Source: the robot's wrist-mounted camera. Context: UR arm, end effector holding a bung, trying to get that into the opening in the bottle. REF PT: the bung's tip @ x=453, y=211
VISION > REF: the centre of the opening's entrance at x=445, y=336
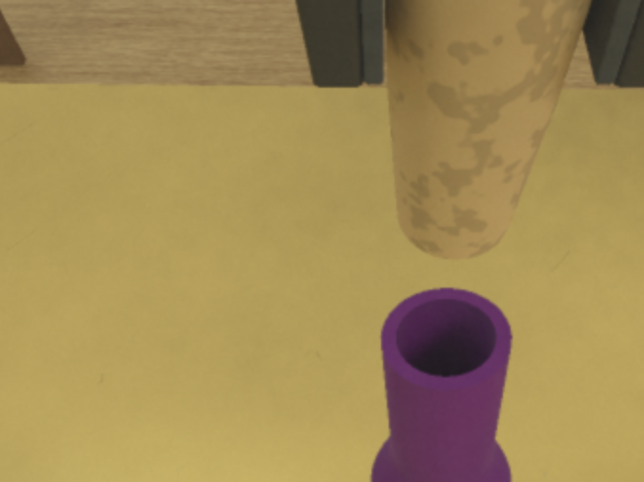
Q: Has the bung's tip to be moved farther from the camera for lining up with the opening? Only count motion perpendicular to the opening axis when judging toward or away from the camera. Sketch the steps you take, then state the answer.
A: Bottom at x=453, y=211, opening at x=445, y=336
Gap along the axis ≈ 33.7 mm
Pushed straight in, it lands at x=447, y=368
Its miss has a component of 32.3 px closer to the camera
Scale that way ≈ 4.43 px/mm
Offset = 32.3 / 4.43 = 7.3 mm
Answer: Yes
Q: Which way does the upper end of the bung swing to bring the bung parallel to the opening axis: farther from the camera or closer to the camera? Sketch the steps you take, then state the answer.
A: If it were straight, the bung would be seen about 50° from end-on
It's seen about 40° from end-on
Its upper end leans 50 - 40 = 10° closer to the camera, so its bottom points farther from the camera
Answer: Farther
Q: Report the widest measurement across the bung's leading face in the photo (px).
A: 113 px
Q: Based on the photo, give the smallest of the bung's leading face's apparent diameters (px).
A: 93 px
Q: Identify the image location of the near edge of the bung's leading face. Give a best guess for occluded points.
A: x=451, y=259
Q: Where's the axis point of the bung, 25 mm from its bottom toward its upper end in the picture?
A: x=480, y=31
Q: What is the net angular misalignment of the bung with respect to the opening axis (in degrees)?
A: 12 deg
